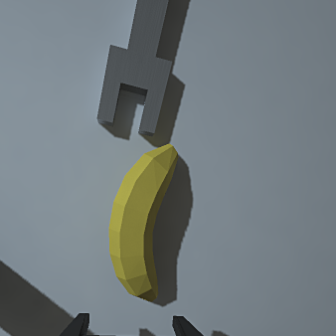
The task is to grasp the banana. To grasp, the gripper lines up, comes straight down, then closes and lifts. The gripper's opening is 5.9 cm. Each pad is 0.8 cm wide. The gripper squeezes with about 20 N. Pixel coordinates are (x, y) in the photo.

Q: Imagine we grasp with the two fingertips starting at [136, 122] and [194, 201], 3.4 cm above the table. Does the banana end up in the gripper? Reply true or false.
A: false
